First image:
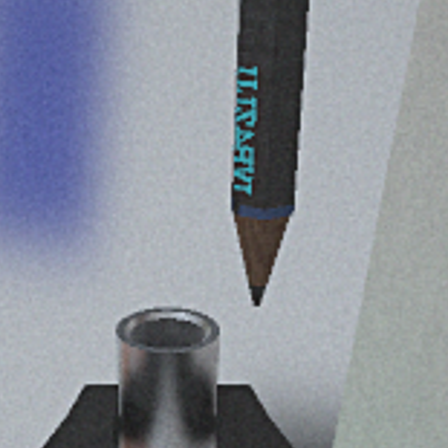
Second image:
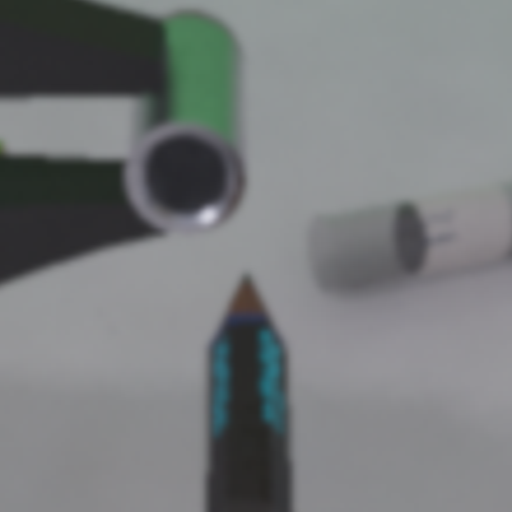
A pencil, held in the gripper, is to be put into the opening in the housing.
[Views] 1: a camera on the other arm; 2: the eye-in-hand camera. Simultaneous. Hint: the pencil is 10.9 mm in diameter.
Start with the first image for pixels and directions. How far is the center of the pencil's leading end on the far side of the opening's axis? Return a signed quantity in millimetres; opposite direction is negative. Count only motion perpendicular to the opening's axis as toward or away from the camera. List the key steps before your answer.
The first image: leading end at (256, 305), opening at (167, 329)
The second image: leading end at (246, 275), opening at (186, 180)
Let g be the gap along the axis, d the offset away from the first image's camera, and s the offset to the right in the first image
s ≈ 14.2 mm
In the first image it looks 4.0 mm out along the axis: 0.9 g + 0.44 d - 0.02 s = 4.0
In the second image it looks 9.2 mm across the axis (right is positive): 1.0 d + 0.05 s = 9.2
Solving: g = 0.6 mm, d = 8.5 mm
Final answer: 8.5
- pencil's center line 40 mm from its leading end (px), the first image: (270, 53)
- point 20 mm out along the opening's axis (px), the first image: (168, 207)
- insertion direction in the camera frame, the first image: [0.00, 0.89, 0.46]
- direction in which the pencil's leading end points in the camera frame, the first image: [0.00, 0.89, 0.46]
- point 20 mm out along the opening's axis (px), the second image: (183, 262)
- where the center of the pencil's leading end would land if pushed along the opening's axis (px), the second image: (246, 272)
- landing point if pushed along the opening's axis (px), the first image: (256, 309)
